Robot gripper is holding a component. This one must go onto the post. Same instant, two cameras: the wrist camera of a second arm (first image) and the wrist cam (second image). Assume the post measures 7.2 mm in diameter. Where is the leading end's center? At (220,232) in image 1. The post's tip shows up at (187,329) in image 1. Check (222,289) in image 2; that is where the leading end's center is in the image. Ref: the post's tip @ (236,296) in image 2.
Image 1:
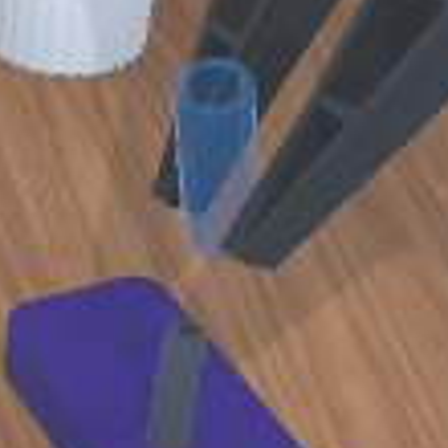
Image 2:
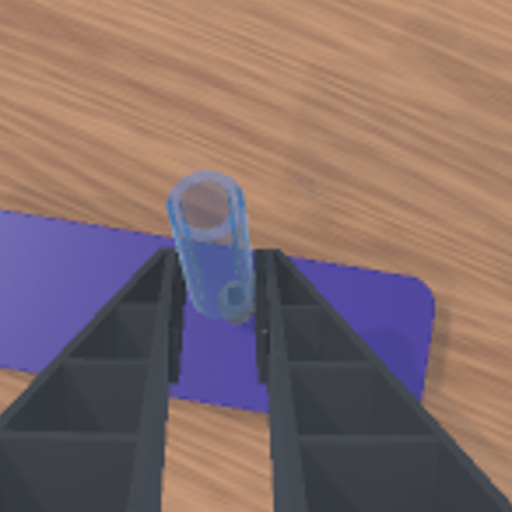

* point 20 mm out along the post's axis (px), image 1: (206,228)
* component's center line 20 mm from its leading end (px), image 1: (216,140)
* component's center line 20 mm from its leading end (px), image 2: (212,237)
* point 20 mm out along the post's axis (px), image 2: (236,285)
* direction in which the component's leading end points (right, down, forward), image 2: [0.06, 0.42, 0.91]
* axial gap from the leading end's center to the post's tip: 20.4 mm
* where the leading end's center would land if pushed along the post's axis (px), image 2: (223,299)
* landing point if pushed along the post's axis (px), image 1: (200,336)
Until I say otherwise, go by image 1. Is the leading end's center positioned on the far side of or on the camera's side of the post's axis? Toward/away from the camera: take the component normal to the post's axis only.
camera's side
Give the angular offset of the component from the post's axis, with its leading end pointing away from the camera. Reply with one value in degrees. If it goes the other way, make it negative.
15
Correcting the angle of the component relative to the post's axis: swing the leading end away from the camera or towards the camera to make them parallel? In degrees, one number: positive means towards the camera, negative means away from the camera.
15
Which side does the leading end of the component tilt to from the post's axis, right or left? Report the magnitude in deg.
9 deg right
